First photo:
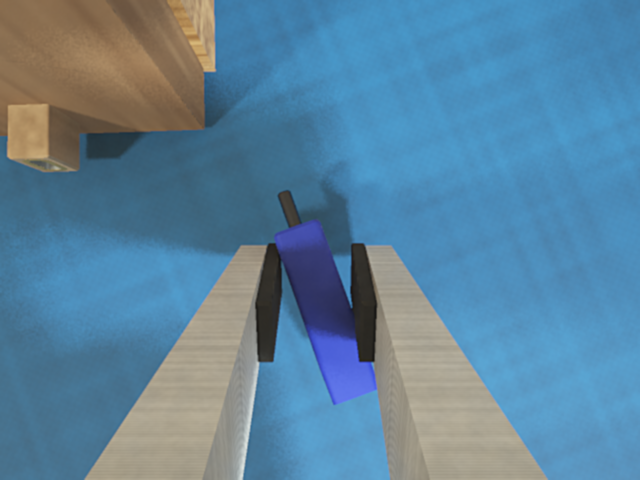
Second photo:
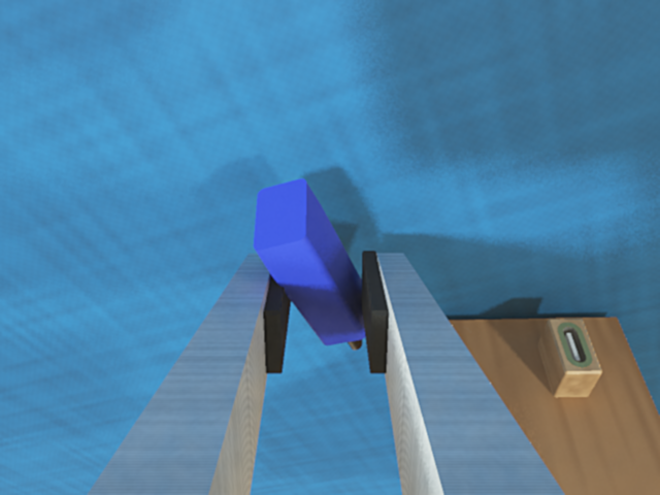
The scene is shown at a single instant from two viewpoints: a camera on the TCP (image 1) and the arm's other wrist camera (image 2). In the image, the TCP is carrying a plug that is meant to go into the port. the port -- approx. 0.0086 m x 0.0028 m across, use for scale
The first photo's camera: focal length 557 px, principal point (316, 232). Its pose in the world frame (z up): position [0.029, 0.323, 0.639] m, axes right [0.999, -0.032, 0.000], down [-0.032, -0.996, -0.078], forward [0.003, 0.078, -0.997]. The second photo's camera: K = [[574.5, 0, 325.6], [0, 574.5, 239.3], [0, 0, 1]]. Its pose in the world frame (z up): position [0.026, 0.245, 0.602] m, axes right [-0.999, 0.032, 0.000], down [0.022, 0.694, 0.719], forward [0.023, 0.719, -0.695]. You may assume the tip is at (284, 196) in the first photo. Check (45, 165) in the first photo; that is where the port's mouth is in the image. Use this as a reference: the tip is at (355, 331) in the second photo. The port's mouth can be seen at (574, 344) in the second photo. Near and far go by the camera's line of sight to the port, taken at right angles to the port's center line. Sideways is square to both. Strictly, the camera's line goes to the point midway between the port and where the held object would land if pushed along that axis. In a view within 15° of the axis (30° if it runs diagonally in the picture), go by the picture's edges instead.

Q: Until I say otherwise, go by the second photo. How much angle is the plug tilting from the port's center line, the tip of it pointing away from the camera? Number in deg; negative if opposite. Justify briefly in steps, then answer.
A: Tip at (355, 331)
30 mm back along its center line: (298, 240)
If it were straight, that would be at (356, 219)
The difference has a component of 28.4 px nearer to the camera
At about 4.88 px/mm, that's 28.4 / 4.88 = 5.8 mm
Its rear end leans asin(5.8 / 30) = 11° that way, so its tip points further from the camera
Answer: 11
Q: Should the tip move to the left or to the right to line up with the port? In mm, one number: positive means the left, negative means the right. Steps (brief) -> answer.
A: Tip at (355, 331), port at (574, 344)
Gap along the axis ≈ 7.4 mm
Pushed straight in, it lands at (355, 352)
Its miss has a component of 210.2 px to the left
Scale that way ≈ 5.13 px/mm
Offset = 210.2 / 5.13 = 41.0 mm
Answer: -41.0
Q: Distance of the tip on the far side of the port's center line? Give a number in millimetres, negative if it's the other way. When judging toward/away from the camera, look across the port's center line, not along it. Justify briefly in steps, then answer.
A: The second photo: tip at (355, 331), port at (574, 344)
The first photo: tip at (284, 196), port at (45, 165)
Let g be the gap along the axis, d the offset away from the second photo's camera, and s the offset to the right in the second photo
s ≈ -40.9 mm
In the second photo it looks -16.1 mm out along the axis: 0.63 g + 0.75 d + 0.2 s = -16.1
In the first photo it looks 3.4 mm out along the axis: 0.98 g + 0.19 d + 0.02 s = 3.4
Solving: g = 7.6 mm, d = -16.9 mm
Answer: -16.9
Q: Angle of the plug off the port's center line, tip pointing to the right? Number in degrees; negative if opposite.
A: 15
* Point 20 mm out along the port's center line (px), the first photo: (45, 273)
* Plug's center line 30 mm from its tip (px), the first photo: (341, 354)
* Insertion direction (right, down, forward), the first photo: [-0.03, -1.00, 0.08]
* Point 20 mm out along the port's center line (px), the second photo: (605, 280)
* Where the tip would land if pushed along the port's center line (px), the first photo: (283, 156)
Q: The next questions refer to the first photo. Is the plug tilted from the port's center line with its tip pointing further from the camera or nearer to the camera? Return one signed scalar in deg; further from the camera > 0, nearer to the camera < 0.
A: 10
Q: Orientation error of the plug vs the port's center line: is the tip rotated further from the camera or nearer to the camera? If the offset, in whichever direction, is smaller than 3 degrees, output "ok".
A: Further
